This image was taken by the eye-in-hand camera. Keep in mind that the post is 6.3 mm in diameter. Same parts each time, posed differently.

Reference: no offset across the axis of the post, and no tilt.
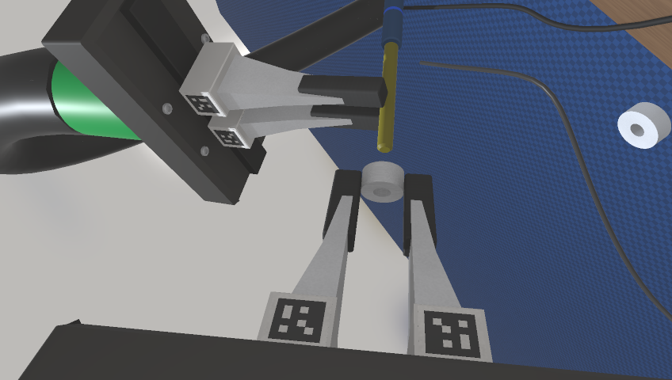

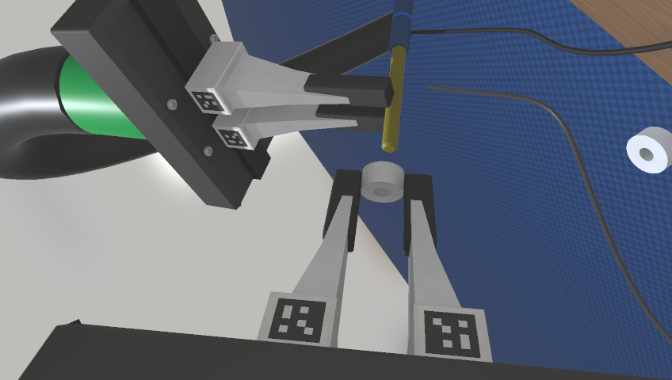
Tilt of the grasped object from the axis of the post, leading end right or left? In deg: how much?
left, 2 degrees

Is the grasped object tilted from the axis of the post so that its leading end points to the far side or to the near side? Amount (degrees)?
near side, 3 degrees
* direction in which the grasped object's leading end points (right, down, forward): [0.10, -0.87, 0.49]
